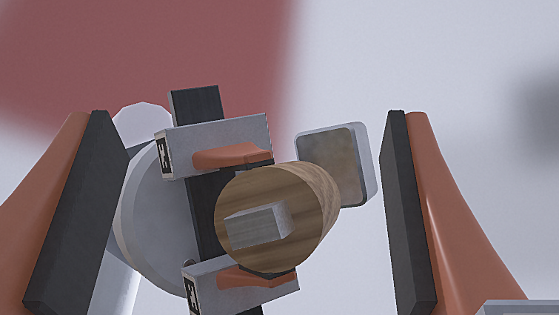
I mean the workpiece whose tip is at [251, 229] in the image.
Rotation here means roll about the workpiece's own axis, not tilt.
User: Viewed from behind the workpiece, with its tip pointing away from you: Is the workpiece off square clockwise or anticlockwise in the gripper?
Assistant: clockwise
